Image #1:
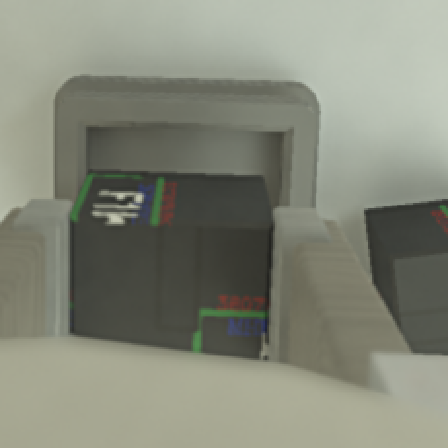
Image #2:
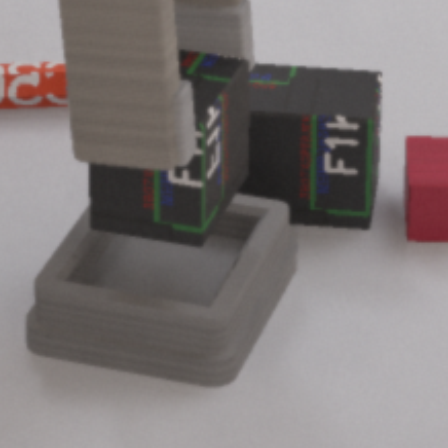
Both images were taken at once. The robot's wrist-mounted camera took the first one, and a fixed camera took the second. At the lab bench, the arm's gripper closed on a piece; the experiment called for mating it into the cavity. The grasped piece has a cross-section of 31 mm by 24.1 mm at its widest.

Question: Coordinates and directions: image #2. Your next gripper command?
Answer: It's lined up and straight, so push it straight in.
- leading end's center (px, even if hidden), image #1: (173, 236)
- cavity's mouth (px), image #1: (182, 208)
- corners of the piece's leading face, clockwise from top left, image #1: (93, 172), (258, 178), (253, 298), (92, 290)
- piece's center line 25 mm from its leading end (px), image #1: (169, 287)
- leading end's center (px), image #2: (170, 203)
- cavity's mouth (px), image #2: (164, 243)
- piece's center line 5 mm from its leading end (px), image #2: (170, 182)
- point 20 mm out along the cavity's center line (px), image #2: (163, 160)
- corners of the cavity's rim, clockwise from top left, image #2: (126, 188), (261, 211), (205, 302), (63, 276)
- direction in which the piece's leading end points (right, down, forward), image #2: [-0.01, 0.90, 0.43]
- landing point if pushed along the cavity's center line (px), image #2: (171, 247)
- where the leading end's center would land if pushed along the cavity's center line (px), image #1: (175, 217)
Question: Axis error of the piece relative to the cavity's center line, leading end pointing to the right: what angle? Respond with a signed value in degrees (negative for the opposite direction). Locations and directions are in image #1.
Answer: -0.1
